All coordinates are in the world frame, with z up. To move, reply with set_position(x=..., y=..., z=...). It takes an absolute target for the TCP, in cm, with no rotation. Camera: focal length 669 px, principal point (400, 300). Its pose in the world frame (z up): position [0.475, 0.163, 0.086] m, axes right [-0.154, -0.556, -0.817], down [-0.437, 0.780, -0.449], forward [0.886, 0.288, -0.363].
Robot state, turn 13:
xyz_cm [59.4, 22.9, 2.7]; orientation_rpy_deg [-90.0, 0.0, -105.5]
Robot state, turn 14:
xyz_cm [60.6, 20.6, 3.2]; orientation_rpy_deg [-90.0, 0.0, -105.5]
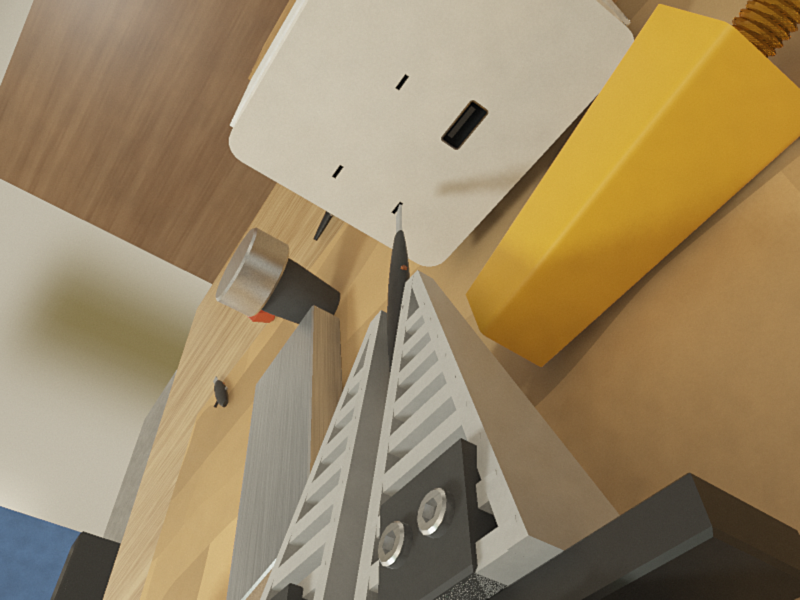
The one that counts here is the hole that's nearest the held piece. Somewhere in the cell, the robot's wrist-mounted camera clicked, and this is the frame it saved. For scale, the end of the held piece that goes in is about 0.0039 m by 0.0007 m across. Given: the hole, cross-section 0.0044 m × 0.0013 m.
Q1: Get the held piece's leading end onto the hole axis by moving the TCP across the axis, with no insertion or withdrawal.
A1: set_position(x=60.7, y=21.0, z=3.0)
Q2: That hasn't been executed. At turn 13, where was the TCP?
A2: [59.4, 22.9, 2.7]
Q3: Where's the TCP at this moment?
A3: [60.6, 20.6, 3.2]
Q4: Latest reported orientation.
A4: [-90.0, 0.0, -105.5]
